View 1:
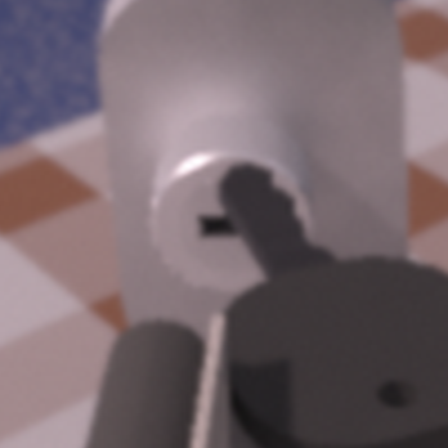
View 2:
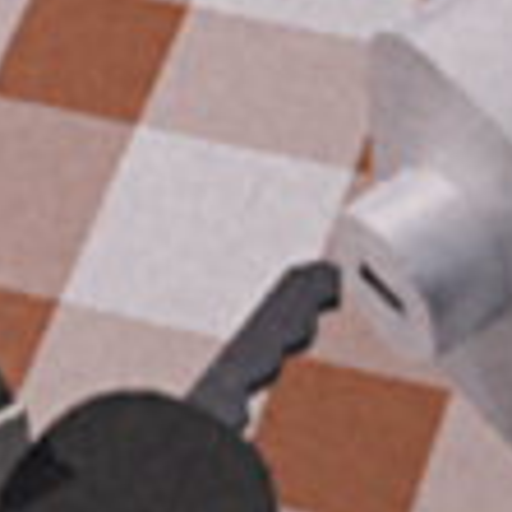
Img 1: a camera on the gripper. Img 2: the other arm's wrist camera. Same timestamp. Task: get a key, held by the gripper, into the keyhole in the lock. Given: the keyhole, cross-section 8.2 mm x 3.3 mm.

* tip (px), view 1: x=240, y=172
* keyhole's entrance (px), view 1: x=232, y=225
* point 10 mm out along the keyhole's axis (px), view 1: x=230, y=270
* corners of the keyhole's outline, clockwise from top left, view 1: x=197, y=215, x=264, y=211, x=266, y=234, x=199, y=238
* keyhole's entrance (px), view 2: x=381, y=289
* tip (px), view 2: x=332, y=269
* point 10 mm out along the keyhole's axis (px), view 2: x=309, y=333
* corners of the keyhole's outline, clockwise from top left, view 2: x=359, y=257, x=402, y=303, x=403, y=321, x=360, y=275
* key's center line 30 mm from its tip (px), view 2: x=172, y=471
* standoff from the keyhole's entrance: 8 mm
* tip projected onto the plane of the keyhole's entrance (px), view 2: x=387, y=235
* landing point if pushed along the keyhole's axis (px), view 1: x=241, y=141
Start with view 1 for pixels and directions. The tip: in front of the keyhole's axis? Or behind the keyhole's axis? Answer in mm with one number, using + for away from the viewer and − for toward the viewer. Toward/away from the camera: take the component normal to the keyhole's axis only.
-12
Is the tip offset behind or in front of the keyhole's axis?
in front
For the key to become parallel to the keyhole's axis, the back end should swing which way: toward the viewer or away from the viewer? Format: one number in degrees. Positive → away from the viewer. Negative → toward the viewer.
-0.9
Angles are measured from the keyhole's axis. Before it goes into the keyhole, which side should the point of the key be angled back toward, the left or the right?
It should be angled back toward the right.
